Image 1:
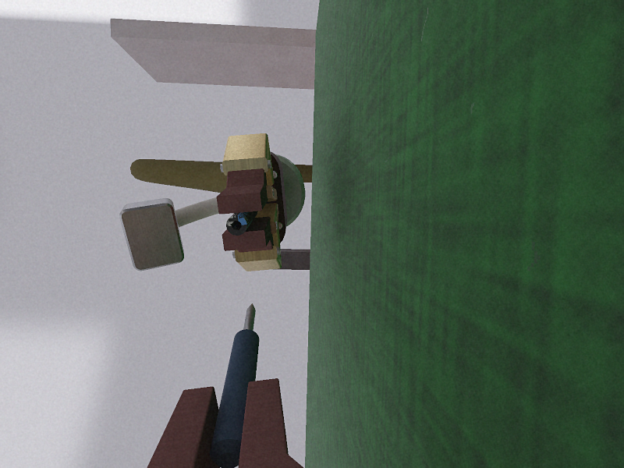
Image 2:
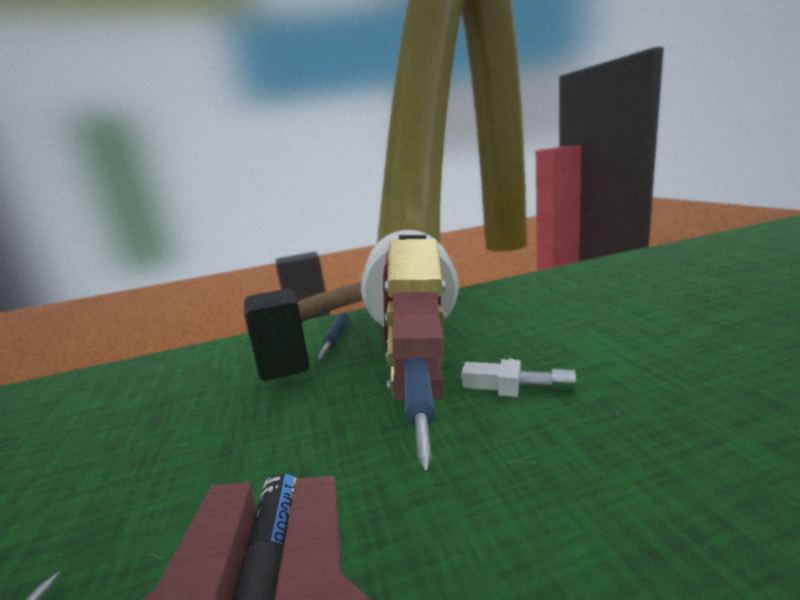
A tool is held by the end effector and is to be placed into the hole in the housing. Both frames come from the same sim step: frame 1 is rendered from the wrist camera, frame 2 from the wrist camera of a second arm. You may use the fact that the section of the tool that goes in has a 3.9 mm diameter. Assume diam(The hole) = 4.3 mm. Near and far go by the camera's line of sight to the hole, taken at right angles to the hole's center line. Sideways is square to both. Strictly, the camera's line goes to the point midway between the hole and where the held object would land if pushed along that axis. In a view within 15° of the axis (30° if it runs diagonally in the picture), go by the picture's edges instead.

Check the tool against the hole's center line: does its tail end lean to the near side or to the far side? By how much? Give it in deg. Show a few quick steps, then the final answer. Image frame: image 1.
If it were straight, the tool would be seen about 26° from end-on
It's seen about 30° from end-on
Its tail end leans 30 - 26 = 4° to the far side, so its tip points to the near side
Answer: far side, 4 degrees

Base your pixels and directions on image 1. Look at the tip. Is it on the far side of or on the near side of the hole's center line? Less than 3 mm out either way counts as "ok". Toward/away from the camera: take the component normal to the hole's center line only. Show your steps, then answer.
Image 1: tip at (252, 303), hole at (236, 225)
Image 2: tip at (425, 470), hole at (282, 489)
Let g be the gap along the axis, d the offset away from image 1's camera, and s the offset to the right in image 1
s ≈ 21.5 mm
In image 1 it looks 22.4 mm out along the axis: 0.27 g + 0.93 d - 0.25 s = 22.4
In image 2 it looks 8.7 mm out along the axis: 0.69 g + 0.53 d - 0.5 s = 8.7
Solving: g = 6.8 mm, d = 27.9 mm
Answer: far side
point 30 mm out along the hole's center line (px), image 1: (221, 242)
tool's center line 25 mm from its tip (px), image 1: (247, 337)
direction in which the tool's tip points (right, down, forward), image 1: [-0.09, -0.31, 0.95]
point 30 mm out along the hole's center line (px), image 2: (298, 415)
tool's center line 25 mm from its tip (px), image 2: (420, 417)
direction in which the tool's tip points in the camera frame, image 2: [0.01, 0.29, -0.96]
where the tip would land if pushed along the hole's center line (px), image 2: (429, 489)
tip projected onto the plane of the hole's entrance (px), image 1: (254, 297)

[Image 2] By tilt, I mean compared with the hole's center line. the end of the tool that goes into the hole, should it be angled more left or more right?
right

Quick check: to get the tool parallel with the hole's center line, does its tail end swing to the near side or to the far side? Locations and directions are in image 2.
near side
